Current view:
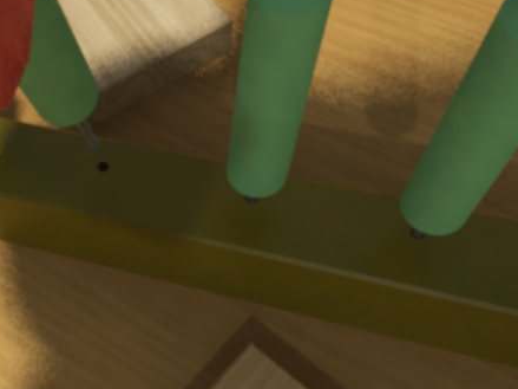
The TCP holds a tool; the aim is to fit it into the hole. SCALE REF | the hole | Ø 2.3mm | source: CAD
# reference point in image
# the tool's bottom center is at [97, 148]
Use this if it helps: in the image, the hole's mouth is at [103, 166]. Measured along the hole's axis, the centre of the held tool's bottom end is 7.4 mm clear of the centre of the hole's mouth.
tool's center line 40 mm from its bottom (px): [49, 67]
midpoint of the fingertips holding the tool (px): [14, 2]
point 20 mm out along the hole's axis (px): [95, 109]
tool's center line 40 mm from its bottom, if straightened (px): [76, 6]
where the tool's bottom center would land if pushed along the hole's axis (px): [99, 167]
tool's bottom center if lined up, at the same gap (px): [100, 147]
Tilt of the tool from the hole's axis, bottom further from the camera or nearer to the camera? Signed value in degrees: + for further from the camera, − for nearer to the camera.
13.2
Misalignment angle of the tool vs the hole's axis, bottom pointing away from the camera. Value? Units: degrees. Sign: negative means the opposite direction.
13.2
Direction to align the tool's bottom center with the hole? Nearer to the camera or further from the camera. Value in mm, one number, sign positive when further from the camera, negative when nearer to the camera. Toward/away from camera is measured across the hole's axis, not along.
0.1
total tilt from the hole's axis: 15.0°
